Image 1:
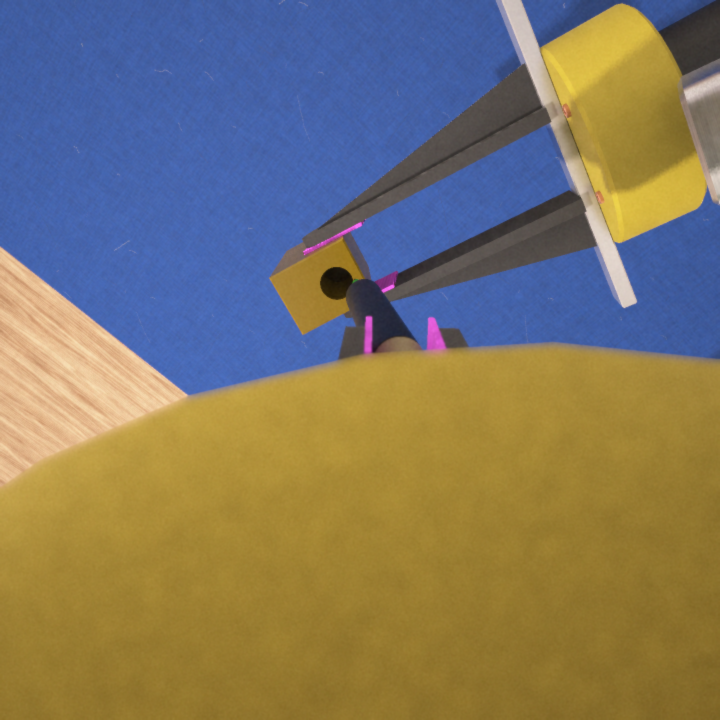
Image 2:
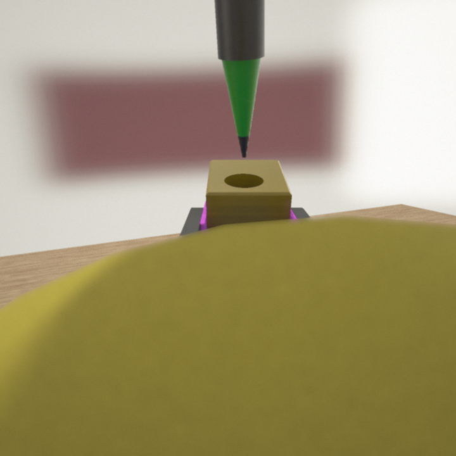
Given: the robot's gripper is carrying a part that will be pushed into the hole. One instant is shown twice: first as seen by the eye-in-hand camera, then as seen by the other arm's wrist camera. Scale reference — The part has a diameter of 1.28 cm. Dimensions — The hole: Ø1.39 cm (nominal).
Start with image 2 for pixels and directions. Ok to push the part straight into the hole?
Not yet. Tilt the part's back end 3 degrees right and 5 degrees away from the camera, pivoting on its leading end. Shift the part 8 mm away from the camera. Then guide it straight in.
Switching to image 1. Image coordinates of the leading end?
(355, 280)
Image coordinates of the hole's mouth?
(336, 283)
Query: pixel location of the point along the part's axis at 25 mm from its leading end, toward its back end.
(362, 294)
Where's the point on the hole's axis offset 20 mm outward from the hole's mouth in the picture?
(336, 293)
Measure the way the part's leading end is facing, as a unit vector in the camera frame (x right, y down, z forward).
[-0.12, -0.33, 0.94]
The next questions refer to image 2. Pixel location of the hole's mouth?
(243, 180)
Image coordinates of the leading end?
(244, 157)
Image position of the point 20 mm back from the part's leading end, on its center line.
(242, 91)
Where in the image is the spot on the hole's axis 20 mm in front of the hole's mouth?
(245, 122)
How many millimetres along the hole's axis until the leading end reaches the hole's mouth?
11 mm
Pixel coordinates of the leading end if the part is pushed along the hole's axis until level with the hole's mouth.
(243, 189)
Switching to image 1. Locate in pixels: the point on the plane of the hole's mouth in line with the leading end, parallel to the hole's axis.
(354, 275)
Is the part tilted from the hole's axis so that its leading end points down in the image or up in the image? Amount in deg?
1 degree up
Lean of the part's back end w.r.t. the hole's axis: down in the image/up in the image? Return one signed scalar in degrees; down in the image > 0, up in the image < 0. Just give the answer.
+1
